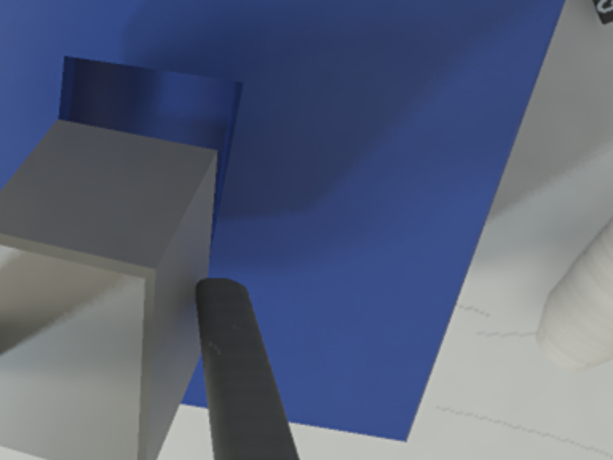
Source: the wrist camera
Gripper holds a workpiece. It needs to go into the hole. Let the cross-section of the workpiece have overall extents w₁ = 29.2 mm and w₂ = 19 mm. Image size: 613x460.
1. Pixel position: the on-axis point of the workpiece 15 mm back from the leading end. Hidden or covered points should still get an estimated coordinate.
(90, 312)

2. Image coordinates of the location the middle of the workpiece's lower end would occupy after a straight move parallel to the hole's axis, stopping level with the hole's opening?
(141, 194)

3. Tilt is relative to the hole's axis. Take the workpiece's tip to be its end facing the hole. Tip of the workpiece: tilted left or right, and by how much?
Right by 13°

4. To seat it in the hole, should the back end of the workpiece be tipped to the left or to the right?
right

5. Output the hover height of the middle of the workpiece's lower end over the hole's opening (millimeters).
8.6

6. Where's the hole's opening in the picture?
(137, 177)

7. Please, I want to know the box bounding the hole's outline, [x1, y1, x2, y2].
[45, 55, 243, 287]

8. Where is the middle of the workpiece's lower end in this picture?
(134, 236)

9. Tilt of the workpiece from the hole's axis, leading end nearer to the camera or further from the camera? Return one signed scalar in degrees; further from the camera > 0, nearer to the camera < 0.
0

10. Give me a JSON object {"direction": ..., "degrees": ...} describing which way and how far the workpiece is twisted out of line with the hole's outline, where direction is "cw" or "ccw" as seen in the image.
{"direction": "ccw", "degrees": 5}

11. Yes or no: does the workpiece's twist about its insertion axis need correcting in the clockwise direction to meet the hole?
Yes

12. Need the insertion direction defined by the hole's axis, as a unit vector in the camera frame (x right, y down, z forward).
[0.13, -0.53, 0.84]

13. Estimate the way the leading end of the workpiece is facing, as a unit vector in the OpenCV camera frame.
[0.35, -0.47, 0.81]

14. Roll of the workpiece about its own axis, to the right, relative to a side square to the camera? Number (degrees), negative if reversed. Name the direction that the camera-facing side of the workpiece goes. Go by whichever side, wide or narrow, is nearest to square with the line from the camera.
-22

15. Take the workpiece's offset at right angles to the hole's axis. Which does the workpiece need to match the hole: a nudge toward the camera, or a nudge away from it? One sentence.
It needs a nudge toward the camera.

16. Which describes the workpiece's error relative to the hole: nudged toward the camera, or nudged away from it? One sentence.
It's nudged away from the camera.

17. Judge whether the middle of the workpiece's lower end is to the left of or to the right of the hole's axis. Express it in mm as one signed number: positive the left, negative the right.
-0.7

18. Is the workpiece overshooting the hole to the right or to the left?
right

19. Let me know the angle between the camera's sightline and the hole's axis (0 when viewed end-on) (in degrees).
35
